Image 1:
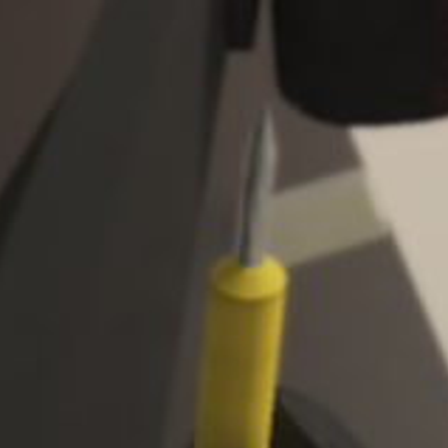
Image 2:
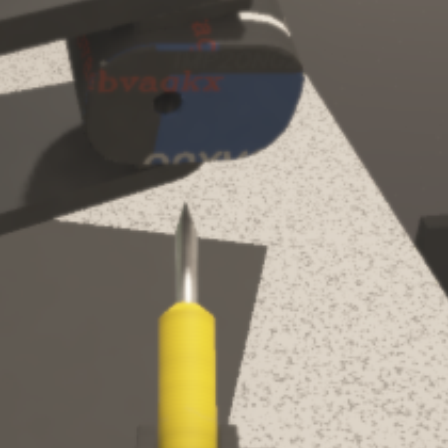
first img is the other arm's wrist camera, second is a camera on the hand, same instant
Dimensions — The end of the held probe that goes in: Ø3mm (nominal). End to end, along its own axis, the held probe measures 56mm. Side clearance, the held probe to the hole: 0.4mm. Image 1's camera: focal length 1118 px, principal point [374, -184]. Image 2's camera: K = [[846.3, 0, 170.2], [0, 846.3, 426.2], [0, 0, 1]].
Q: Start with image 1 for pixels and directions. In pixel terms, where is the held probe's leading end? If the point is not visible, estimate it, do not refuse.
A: [265, 105]

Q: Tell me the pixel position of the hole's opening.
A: [391, 58]

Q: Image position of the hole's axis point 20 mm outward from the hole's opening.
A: [392, 236]

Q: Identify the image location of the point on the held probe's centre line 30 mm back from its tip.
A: [236, 393]

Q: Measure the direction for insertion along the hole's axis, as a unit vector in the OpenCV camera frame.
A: [-0.01, -0.94, -0.35]

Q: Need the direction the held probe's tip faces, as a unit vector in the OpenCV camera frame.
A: [0.11, -0.98, -0.16]

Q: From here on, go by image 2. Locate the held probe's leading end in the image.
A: [185, 203]

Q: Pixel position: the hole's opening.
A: [168, 105]

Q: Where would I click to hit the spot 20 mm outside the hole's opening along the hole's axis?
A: [202, 231]

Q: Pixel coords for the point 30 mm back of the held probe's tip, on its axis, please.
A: [187, 412]

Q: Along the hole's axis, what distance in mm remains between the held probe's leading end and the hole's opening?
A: 6.1 mm

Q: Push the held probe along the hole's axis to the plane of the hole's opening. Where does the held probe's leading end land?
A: [176, 169]

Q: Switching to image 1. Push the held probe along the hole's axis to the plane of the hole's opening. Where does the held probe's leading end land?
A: [262, 49]

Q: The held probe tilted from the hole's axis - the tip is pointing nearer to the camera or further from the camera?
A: further

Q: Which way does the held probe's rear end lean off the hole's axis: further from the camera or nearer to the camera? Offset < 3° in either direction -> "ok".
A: nearer

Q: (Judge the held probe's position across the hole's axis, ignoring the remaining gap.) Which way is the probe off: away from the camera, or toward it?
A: away

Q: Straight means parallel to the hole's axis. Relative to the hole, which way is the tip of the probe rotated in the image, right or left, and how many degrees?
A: Right, 7.6 degrees

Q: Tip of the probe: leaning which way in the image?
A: Right

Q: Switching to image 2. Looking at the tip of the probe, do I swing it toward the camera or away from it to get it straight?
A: Away

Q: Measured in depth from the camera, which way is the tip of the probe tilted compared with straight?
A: Toward the camera
